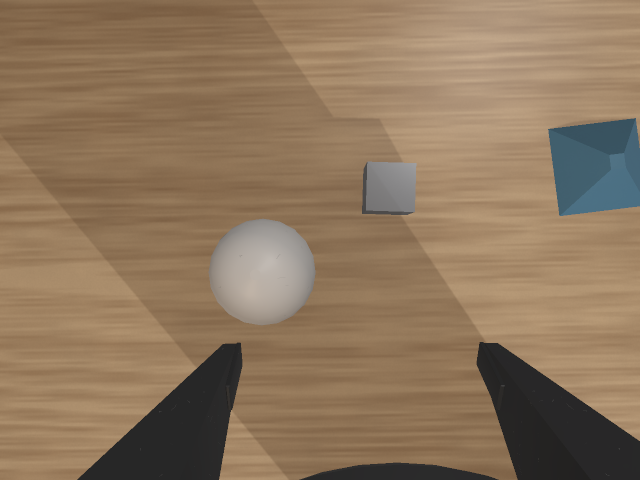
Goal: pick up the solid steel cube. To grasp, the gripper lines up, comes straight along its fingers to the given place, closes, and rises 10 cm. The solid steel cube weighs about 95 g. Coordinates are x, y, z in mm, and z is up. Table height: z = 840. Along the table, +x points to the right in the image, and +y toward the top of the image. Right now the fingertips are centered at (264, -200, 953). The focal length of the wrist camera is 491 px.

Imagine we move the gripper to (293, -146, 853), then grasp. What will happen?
It's held firmly, and lifts cleanly.
